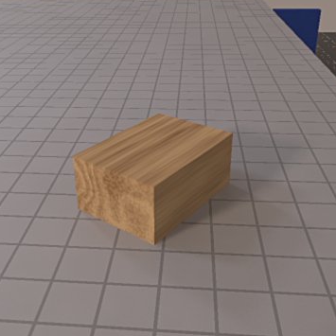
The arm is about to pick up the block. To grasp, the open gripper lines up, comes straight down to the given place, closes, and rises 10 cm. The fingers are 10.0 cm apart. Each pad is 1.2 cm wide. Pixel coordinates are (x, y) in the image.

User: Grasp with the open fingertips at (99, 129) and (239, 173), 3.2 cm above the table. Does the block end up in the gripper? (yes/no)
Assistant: yes
